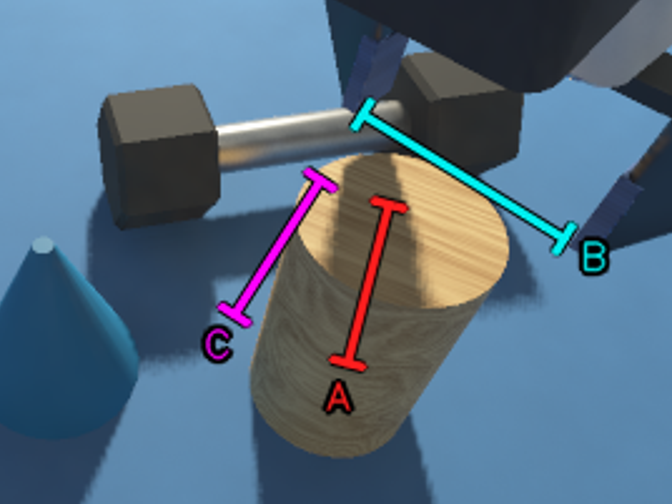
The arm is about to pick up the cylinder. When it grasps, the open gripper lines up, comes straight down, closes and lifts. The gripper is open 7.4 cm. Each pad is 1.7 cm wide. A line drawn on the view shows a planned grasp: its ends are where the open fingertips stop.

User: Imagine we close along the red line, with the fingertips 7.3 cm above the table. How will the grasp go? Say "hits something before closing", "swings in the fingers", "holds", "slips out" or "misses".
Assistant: holds
